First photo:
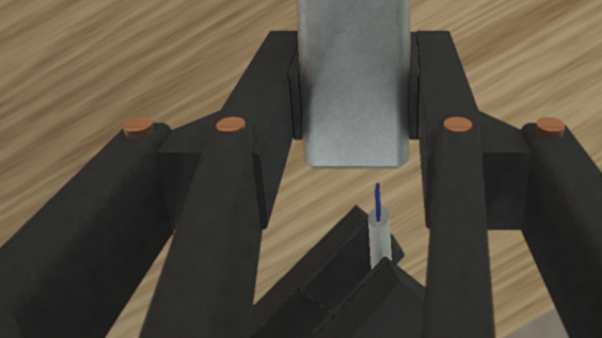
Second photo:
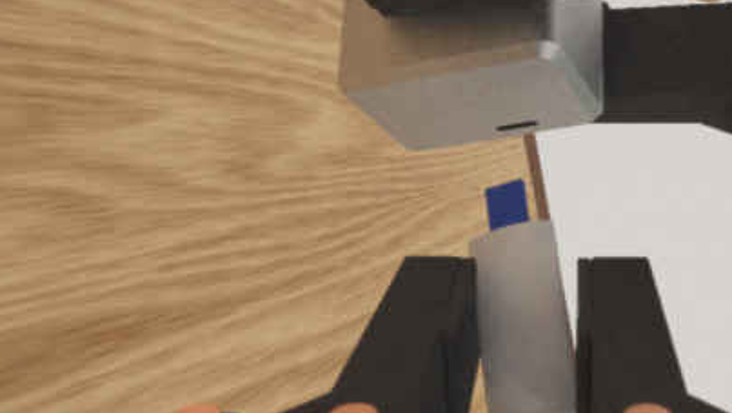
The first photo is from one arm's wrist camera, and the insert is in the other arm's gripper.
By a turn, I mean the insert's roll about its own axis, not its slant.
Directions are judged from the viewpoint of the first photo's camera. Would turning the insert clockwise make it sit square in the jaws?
no

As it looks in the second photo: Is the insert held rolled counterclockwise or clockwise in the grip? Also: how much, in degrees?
counterclockwise, 21°

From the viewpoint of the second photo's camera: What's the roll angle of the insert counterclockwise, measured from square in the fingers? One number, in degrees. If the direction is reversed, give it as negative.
21

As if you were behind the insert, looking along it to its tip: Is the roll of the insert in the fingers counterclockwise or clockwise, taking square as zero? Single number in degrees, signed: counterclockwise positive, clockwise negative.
21
